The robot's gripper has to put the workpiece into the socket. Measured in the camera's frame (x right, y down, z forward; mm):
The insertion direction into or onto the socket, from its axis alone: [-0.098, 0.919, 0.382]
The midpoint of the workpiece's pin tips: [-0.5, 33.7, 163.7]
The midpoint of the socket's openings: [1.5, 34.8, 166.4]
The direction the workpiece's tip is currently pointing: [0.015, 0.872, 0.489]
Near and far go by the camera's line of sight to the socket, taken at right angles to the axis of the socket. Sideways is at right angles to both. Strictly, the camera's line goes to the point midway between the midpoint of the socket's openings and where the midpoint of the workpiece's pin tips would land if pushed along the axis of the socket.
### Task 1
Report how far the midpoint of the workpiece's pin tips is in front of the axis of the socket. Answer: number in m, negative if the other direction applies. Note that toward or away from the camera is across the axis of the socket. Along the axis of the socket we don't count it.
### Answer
0.0021

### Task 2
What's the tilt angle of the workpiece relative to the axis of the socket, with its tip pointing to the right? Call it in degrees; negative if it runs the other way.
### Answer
6

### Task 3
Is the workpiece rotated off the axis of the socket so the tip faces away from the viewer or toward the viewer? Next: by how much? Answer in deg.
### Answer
away, 7 degrees

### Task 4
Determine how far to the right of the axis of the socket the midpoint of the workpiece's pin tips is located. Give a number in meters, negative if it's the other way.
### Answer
-0.0021
